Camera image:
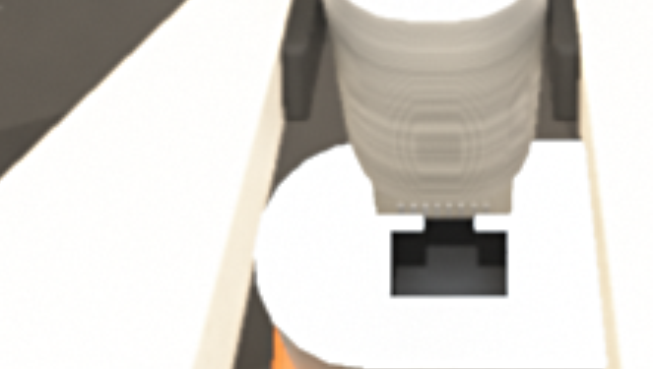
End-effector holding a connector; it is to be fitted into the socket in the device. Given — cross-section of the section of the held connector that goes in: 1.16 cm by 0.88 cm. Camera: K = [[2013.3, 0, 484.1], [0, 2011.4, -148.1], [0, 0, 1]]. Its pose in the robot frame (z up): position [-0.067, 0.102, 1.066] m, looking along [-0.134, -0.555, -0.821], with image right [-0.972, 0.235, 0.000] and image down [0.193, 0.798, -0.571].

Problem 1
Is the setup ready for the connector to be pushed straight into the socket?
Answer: Yes. It's lined up and straight, so push it straight in.
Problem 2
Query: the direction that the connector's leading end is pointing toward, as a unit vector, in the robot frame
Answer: [-0.03, -0.15, -0.99]
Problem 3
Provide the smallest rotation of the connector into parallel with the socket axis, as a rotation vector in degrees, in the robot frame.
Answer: [0, 0, 0]
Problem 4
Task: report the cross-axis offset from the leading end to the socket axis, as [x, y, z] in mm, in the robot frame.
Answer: [0.0, 0.0, 0.0]
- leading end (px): (444, 179)
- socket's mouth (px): (449, 262)
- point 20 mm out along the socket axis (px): (445, 205)
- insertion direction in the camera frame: [0.00, 0.44, 0.90]
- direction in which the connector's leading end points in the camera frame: [-0.01, 0.44, 0.90]
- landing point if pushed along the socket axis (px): (449, 262)
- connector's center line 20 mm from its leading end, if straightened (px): (439, 103)
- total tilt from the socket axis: 0°
